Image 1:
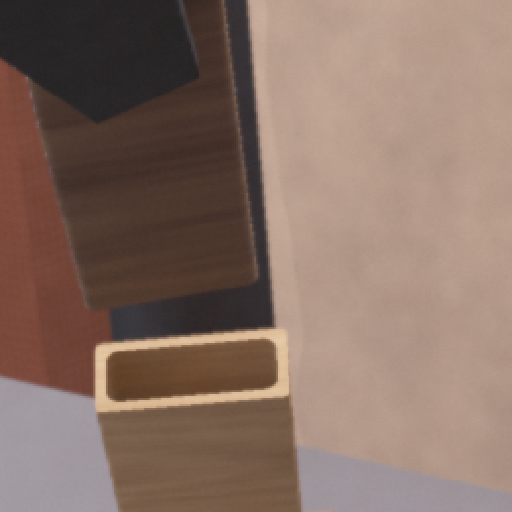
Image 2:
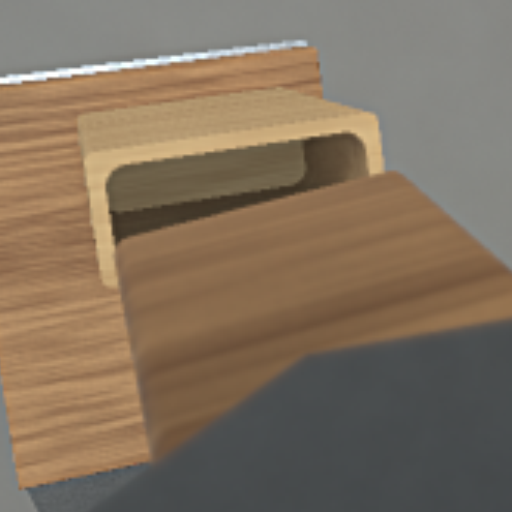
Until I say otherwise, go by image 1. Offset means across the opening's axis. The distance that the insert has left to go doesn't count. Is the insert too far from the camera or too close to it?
Too close to the camera, by 2 mm.
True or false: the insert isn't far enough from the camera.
True
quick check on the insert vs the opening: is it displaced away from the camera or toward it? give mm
toward the camera, 2 mm
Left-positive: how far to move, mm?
-1 mm
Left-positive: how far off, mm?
1 mm
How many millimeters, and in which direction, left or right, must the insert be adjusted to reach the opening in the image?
1 mm, right
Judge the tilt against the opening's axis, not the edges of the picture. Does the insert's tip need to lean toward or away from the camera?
It needs to lean toward the camera.
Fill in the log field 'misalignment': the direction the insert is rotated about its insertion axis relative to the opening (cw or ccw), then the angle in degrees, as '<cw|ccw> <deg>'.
ccw 6
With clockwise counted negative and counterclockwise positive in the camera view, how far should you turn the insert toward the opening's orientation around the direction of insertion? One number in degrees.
-6°
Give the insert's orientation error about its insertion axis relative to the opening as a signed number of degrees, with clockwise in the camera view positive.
-6°
